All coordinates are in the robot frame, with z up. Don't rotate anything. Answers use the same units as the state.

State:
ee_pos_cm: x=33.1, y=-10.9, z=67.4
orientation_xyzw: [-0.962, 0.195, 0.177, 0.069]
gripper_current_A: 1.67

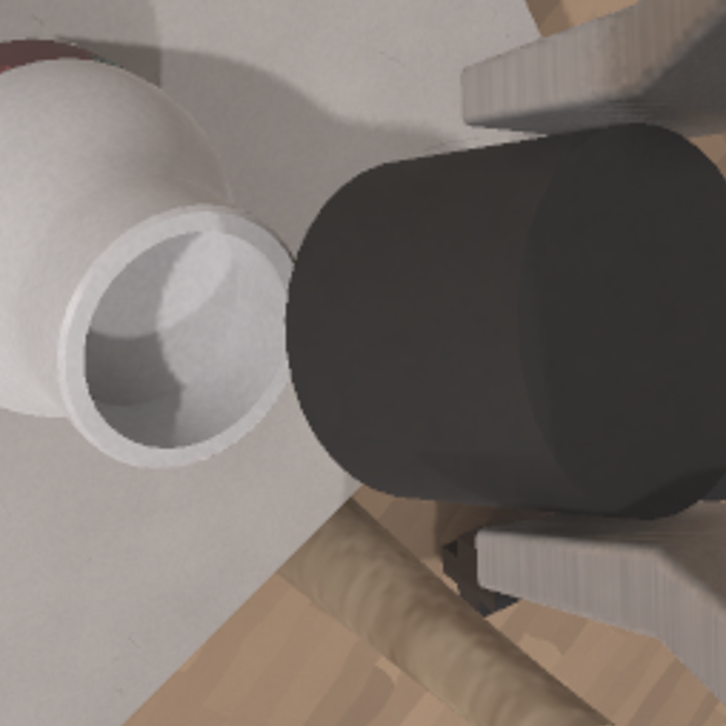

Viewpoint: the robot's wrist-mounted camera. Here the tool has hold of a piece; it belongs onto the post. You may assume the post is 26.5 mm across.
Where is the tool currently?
x=33.1, y=-10.9, z=67.4
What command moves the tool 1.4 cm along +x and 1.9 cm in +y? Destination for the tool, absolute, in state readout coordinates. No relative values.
x=34.5, y=-9.0, z=67.4
